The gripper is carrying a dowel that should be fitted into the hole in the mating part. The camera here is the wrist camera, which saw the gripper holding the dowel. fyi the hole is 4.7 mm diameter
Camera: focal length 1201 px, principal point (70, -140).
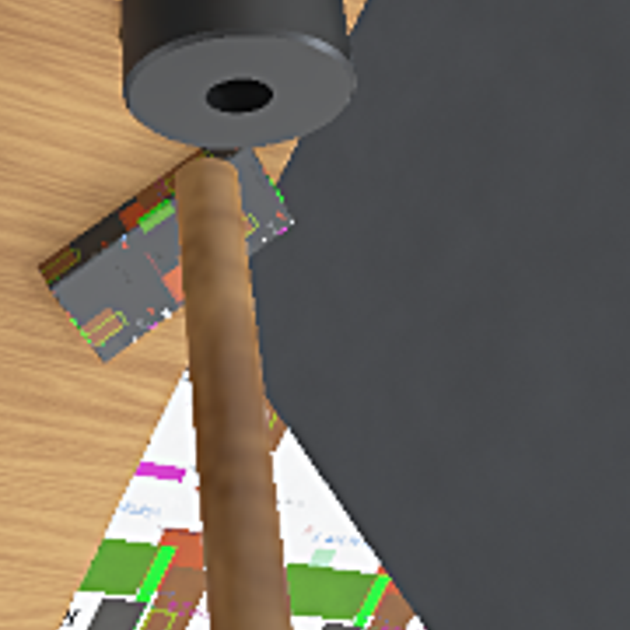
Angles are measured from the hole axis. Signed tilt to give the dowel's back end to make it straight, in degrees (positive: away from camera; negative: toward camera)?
+8°

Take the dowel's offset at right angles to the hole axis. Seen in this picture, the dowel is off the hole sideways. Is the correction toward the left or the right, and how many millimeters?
Toward the right, 2.7 mm

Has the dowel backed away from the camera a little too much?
No

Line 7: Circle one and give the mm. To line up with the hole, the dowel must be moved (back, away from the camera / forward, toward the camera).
Back, away from the camera, 2.2 mm
